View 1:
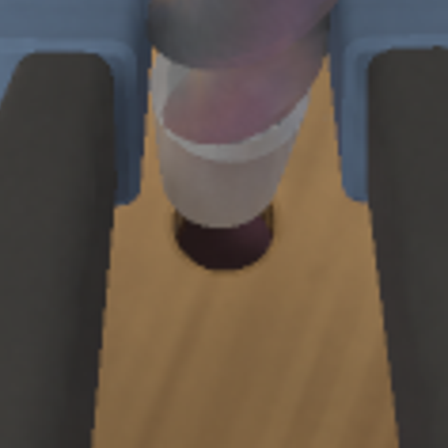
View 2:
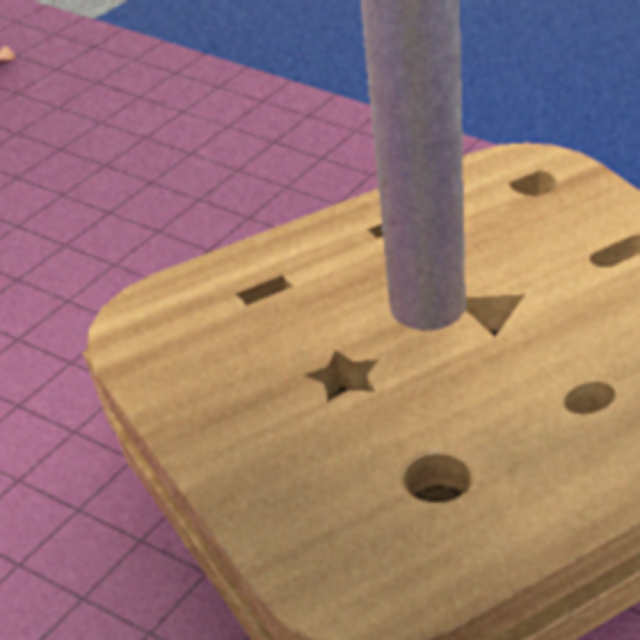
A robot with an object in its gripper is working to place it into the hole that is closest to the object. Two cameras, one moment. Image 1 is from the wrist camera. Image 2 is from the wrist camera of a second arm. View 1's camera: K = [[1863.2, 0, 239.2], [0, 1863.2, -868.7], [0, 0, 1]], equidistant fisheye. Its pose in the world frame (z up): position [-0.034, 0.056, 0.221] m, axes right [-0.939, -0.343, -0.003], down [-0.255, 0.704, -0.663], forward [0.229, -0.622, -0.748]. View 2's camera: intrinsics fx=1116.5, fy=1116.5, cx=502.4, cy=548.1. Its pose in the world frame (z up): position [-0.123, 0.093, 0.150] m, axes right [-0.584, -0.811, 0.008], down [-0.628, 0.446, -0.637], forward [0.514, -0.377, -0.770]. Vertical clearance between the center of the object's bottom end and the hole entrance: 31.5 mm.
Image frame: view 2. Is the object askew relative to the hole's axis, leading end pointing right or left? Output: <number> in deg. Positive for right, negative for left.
0
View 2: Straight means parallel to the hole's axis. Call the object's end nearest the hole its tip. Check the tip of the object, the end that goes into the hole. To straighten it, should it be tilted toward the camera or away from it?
Toward the camera
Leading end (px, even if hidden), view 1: (220, 172)
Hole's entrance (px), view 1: (224, 222)
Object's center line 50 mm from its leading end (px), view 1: (232, 70)
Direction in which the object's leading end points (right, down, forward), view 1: [-0.02, 0.63, 0.77]
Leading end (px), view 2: (428, 310)
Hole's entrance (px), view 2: (437, 474)
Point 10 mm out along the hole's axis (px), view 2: (434, 428)
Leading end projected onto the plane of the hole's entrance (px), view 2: (437, 474)
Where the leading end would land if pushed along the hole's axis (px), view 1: (224, 222)
